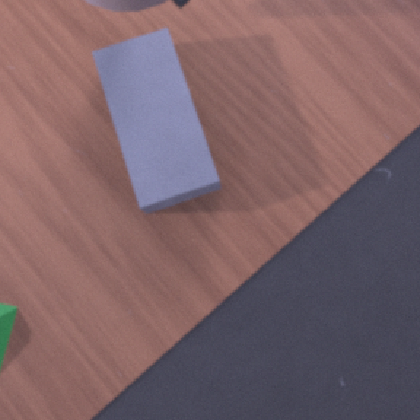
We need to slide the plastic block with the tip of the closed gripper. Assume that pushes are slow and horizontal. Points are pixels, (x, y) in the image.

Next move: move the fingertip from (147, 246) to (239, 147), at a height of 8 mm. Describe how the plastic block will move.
It slides, and turns counterclockwise by about 25° (seen from above).
